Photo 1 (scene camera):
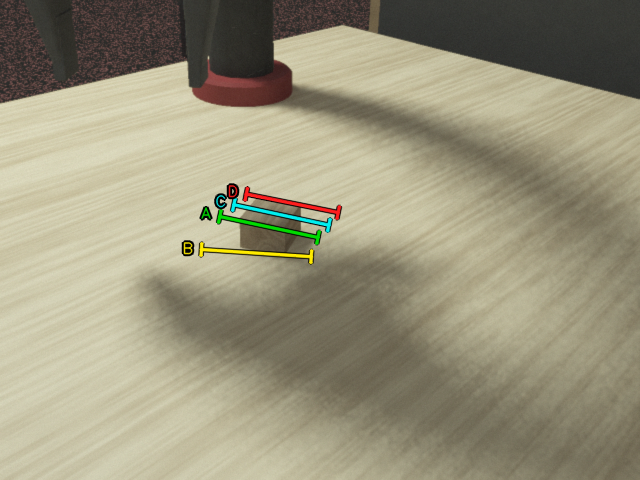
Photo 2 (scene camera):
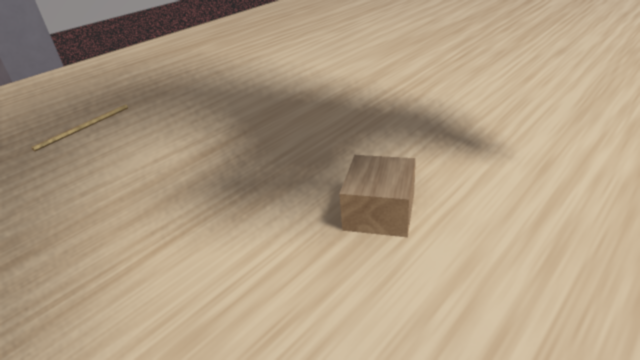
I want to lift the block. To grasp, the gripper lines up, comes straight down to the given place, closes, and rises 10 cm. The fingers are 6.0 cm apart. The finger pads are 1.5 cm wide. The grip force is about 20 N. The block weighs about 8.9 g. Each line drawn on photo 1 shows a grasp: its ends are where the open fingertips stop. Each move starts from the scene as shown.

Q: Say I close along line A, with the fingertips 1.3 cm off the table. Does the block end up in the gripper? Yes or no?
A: Yes

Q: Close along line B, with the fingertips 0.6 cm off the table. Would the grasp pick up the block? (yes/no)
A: no

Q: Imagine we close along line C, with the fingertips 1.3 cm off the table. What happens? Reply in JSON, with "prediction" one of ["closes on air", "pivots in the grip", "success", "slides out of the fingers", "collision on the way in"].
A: {"prediction": "success"}
